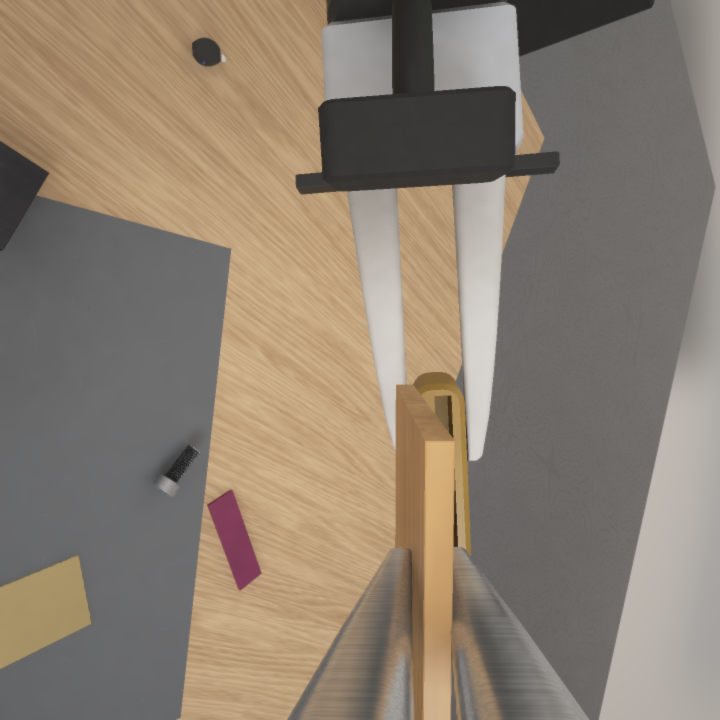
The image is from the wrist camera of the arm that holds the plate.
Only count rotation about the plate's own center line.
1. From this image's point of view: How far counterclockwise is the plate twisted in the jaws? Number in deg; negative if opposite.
-3
